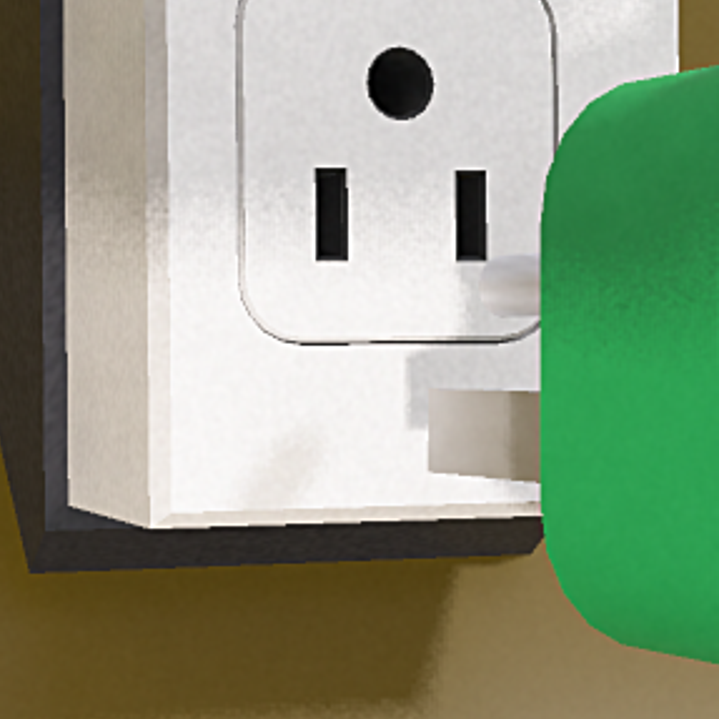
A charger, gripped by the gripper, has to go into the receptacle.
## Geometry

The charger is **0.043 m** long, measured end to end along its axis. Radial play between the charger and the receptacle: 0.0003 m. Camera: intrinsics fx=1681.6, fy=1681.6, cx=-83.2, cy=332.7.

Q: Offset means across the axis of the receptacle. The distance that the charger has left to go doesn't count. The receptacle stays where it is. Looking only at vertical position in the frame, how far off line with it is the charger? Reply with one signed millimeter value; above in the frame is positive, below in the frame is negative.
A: -18 mm
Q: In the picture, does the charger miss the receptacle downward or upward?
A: It misses downward in the picture.
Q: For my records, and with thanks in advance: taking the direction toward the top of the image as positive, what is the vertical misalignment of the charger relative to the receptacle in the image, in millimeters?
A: -18 mm
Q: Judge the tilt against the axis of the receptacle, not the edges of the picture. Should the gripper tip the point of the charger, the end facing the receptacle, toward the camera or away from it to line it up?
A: Away from it
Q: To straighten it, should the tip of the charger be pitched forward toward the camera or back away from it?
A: The tip should be pitched back away from the camera.
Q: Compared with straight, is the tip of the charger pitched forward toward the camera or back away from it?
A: The tip is pitched forward toward the camera.
